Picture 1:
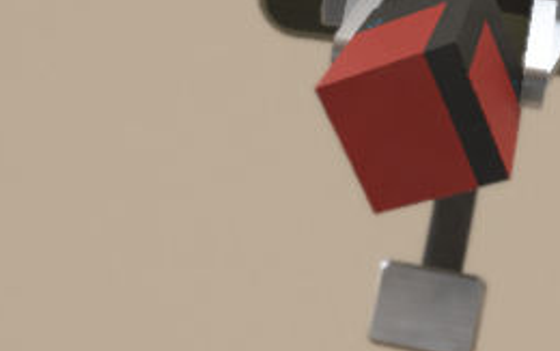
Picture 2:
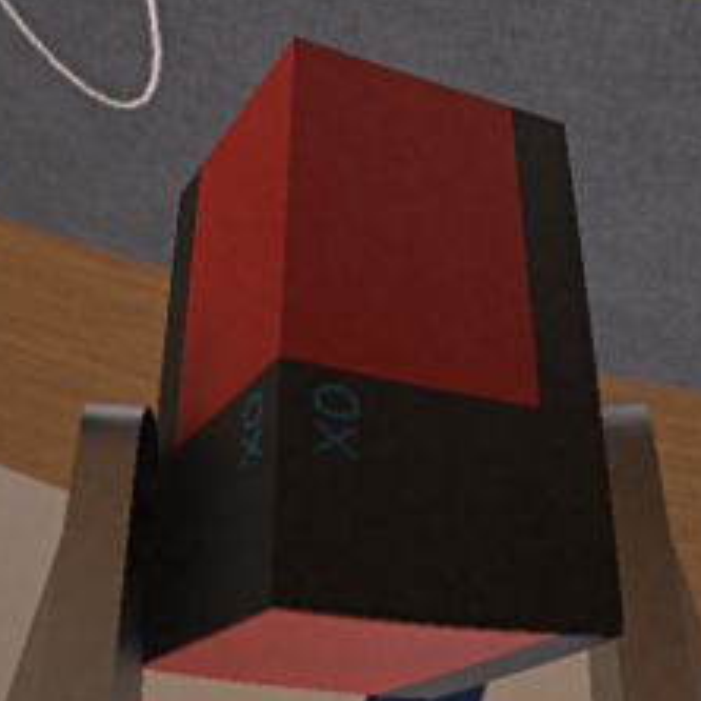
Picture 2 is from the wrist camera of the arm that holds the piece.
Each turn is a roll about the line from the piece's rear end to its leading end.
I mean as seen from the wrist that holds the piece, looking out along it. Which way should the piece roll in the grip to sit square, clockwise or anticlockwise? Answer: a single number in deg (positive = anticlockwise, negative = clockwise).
27.4
